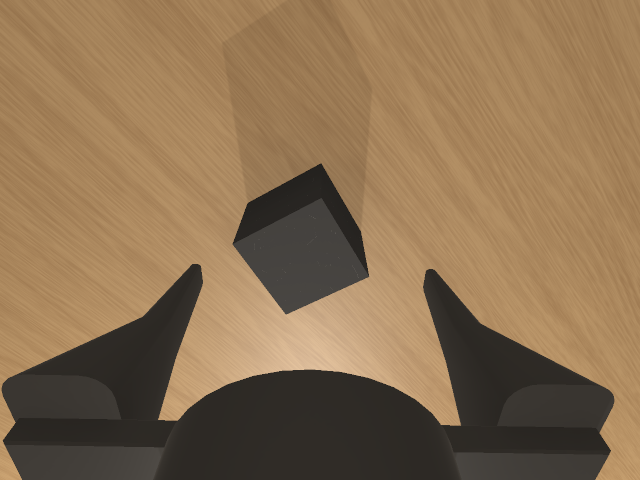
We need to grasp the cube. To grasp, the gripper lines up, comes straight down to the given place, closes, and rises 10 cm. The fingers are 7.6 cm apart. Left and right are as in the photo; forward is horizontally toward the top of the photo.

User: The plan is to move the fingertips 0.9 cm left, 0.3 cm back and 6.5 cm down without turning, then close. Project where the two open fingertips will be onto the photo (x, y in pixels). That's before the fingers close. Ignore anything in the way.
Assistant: [217, 204] and [376, 208]

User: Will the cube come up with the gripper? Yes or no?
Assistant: No

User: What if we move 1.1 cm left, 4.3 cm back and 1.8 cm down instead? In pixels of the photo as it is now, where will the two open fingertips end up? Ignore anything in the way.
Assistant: [200, 335] and [378, 338]

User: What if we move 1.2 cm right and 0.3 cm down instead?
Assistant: [239, 269] and [458, 274]

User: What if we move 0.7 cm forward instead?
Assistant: [197, 257] and [426, 262]

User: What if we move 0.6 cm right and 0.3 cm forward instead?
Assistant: [219, 267] and [444, 272]
